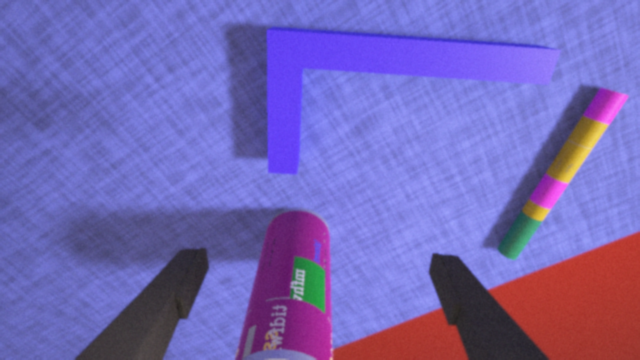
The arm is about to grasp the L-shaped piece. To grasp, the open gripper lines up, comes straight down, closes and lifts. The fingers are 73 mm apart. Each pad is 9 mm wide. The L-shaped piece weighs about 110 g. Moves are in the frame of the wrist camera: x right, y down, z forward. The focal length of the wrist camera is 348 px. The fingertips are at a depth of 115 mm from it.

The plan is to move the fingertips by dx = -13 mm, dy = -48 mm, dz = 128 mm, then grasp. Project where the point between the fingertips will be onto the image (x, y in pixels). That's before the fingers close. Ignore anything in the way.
(300, 149)

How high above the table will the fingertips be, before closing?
15 mm

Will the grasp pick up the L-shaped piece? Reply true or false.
true

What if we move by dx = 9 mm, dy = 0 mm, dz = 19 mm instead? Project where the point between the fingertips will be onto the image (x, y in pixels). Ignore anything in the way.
(341, 248)

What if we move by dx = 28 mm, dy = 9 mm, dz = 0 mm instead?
(404, 285)
